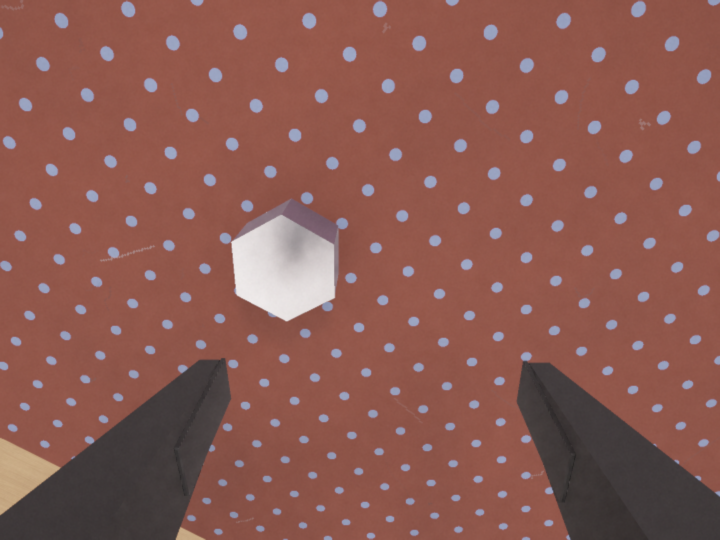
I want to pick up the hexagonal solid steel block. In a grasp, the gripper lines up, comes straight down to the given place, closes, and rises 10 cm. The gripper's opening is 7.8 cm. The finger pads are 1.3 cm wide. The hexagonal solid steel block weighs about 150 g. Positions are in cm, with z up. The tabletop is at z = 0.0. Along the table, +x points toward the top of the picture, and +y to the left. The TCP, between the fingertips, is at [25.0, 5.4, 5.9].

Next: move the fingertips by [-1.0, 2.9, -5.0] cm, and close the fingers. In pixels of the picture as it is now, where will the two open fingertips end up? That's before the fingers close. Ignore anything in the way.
[193, 319] and [399, 320]

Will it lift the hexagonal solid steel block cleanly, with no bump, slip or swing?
No

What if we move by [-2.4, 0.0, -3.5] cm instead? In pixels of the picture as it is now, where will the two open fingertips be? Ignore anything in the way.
[264, 374] and [481, 376]

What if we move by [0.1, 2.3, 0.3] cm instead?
[139, 380] and [435, 383]

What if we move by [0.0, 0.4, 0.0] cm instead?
[213, 378] and [503, 381]
